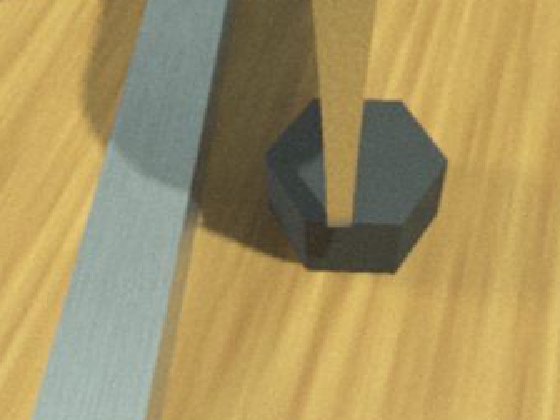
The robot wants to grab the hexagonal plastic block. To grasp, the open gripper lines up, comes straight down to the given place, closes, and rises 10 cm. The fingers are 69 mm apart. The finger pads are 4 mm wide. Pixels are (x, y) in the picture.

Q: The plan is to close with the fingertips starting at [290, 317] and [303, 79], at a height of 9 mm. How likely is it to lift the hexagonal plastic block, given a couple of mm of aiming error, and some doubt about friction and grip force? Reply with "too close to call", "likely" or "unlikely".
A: too close to call
